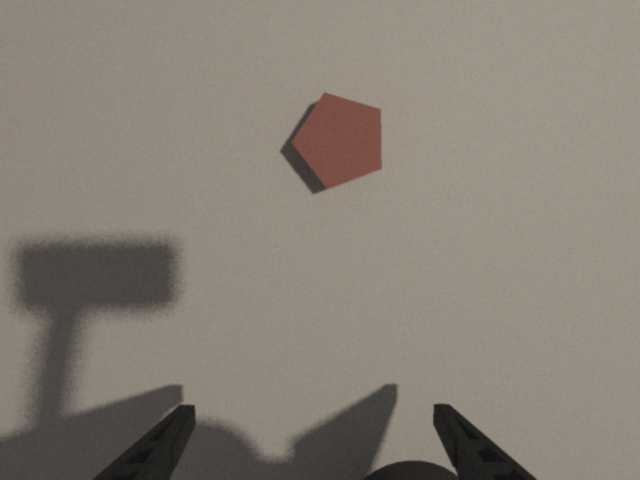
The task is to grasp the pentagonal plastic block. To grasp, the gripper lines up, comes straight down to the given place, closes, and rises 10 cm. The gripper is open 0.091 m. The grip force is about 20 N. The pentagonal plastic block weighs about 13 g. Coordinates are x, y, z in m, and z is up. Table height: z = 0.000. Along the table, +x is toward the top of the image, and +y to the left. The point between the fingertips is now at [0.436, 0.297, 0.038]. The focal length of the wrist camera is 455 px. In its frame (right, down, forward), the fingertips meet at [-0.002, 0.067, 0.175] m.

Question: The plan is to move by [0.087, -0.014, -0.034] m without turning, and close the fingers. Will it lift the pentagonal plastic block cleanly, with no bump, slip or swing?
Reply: No
